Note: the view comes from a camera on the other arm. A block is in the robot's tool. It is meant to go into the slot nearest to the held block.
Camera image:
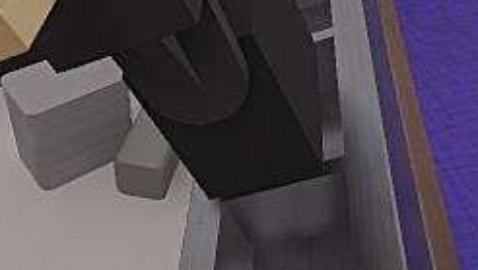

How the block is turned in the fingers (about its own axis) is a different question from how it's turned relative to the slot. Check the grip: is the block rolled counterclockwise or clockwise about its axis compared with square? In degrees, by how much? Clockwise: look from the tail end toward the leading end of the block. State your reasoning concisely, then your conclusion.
Across its leading end, its midline runs from (218, 130) to (319, 100)
Square in the fingers, that would run from (218, 130) to (319, 100)
So it's rolled about 0°
Answer: 0°
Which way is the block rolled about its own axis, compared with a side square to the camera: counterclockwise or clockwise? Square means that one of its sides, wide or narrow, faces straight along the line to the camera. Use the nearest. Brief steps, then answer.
Across its leading end, its midline runs from (218, 130) to (319, 100)
Square to the camera, that would run from (219, 143) to (315, 88)
So it's rolled about 21° clockwise
Answer: clockwise
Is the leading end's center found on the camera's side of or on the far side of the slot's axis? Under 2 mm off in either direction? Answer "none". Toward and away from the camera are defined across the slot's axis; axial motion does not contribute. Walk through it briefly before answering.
Leading end at (267, 116), slot at (284, 104)
Gap along the axis ≈ 1.5 mm
Pushed straight in, it lands at (270, 120)
Its miss has a component of 7.7 px towards the camera
Scale that way ≈ 2.32 px/mm
Offset = 7.7 / 2.32 = 3.3 mm
Answer: camera's side
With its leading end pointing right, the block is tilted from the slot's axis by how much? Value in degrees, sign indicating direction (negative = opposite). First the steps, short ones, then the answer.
Leading end at (267, 116)
10 mm back along its center line: (252, 88)
If it were straight, that would be at (252, 87)
The difference has a component of 0.4 px left
At about 4.04 px/mm, that's 0.4 / 4.04 = 0.1 mm
Its tail end leans asin(0.1 / 10) = 1° that way, so its leading end points right
Answer: 1
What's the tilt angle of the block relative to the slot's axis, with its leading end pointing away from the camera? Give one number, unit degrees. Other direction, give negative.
1
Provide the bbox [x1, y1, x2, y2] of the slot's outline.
[224, 35, 344, 186]
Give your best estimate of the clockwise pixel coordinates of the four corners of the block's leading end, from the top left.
(225, 75), (316, 46), (324, 170), (209, 200)
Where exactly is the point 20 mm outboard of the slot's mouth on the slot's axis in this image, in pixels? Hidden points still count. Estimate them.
(253, 45)
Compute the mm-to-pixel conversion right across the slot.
3.8
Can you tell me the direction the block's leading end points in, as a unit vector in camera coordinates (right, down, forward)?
[0.40, 0.74, 0.55]
